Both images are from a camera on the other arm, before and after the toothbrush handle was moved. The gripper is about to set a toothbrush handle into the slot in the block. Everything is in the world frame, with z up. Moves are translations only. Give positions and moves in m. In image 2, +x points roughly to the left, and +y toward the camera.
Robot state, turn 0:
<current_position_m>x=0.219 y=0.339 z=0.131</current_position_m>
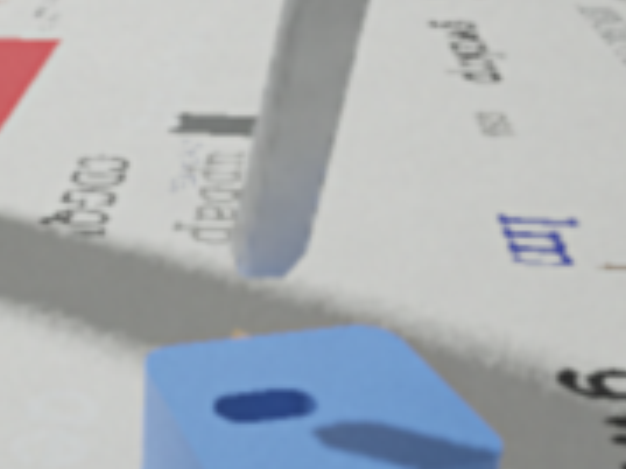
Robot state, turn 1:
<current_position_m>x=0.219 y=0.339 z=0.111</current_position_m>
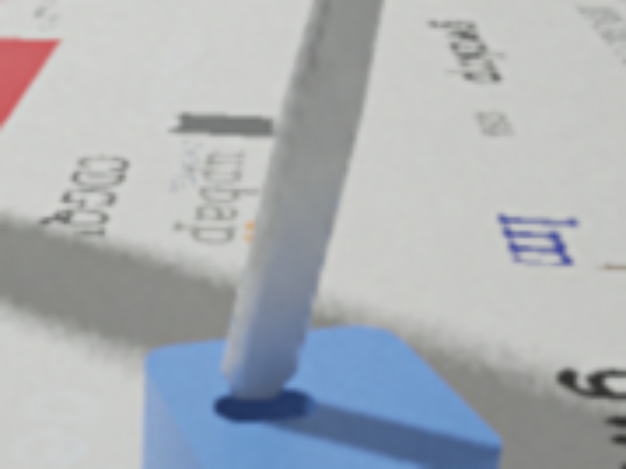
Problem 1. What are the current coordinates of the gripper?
x=0.219 y=0.339 z=0.111
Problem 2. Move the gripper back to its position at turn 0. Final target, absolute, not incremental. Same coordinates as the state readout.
x=0.219 y=0.339 z=0.131
